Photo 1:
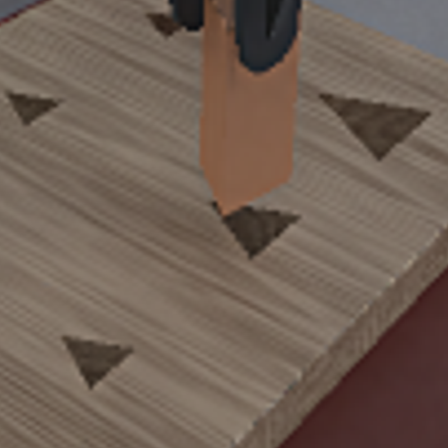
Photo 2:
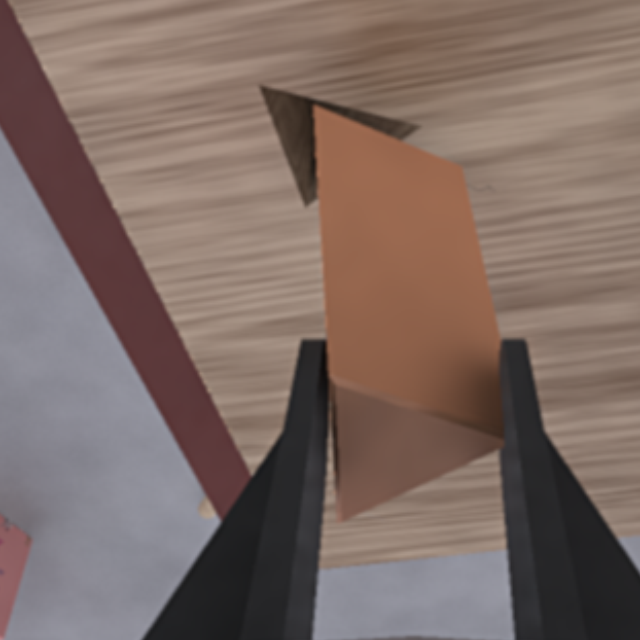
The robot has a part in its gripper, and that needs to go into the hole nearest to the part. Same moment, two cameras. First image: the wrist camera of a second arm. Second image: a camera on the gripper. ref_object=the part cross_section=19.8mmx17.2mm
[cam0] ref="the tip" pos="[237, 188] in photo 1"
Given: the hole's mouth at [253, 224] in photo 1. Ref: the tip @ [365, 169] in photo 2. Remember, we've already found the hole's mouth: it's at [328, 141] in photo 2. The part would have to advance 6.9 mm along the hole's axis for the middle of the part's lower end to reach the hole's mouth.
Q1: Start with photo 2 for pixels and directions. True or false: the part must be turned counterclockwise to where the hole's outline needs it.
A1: True

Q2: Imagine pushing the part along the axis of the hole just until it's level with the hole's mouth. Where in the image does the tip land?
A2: [368, 132]

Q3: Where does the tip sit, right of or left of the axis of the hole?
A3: right

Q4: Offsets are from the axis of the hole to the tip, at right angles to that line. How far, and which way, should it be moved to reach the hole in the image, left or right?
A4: 4.7 mm left

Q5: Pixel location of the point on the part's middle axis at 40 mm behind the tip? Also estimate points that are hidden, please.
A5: [395, 432]

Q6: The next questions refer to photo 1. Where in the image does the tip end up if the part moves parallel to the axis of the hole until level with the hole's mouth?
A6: [232, 214]

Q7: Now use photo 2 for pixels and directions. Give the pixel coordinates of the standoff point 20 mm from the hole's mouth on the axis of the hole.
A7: [315, 258]

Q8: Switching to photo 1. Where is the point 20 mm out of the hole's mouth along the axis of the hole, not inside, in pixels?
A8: [271, 145]

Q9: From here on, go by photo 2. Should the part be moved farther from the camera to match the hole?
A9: Yes

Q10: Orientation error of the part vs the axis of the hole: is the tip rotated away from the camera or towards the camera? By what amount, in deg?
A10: away, 6°

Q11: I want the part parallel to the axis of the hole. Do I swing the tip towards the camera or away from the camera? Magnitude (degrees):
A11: towards, 6°

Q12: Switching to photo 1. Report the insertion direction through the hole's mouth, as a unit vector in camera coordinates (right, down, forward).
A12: [-0.10, 0.79, 0.61]

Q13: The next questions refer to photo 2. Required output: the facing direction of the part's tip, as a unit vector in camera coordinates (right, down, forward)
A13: [-0.10, -0.54, 0.83]
